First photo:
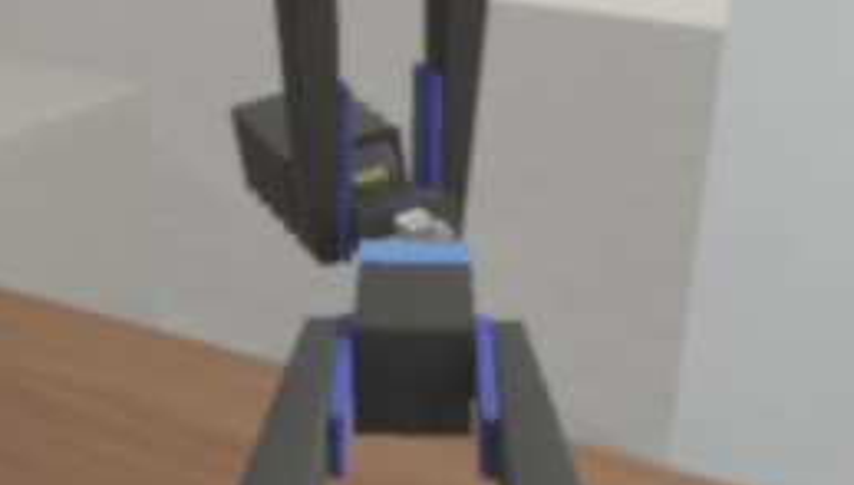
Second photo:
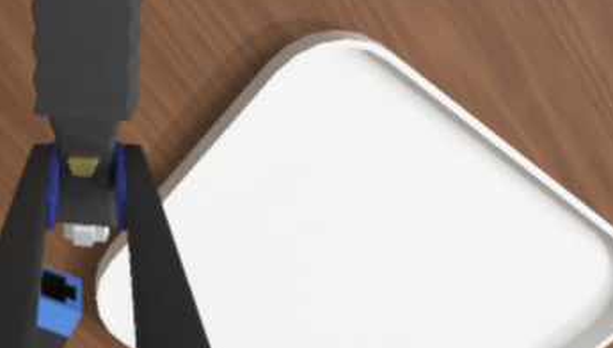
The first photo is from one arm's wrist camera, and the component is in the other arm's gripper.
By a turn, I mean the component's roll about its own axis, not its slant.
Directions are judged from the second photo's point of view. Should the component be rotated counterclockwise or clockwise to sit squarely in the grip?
counterclockwise

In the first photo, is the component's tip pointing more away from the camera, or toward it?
toward

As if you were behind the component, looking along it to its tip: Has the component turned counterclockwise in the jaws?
no

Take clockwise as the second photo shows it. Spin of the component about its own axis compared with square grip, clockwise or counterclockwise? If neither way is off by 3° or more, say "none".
clockwise
